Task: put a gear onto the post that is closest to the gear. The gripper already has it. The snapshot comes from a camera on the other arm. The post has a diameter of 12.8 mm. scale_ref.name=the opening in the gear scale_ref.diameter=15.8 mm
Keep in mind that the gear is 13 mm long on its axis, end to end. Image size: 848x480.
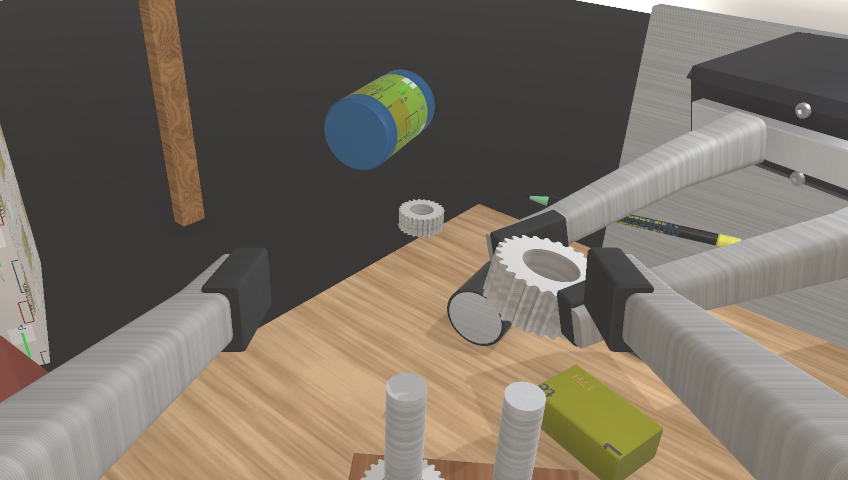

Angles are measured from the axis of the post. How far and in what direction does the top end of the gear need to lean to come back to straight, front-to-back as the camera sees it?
3.7° toward the camera
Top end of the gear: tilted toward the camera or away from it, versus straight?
Away
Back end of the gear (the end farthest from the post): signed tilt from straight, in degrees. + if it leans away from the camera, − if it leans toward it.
3.7°
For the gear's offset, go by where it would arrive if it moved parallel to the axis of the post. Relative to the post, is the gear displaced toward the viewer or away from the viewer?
Toward the viewer
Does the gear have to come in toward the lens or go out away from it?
out
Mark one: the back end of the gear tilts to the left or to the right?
right
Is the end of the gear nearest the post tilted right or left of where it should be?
left
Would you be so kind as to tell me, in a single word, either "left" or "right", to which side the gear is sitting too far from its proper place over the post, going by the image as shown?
left
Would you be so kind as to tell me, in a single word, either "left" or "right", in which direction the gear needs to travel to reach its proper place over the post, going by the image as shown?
right
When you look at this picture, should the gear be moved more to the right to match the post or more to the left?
right
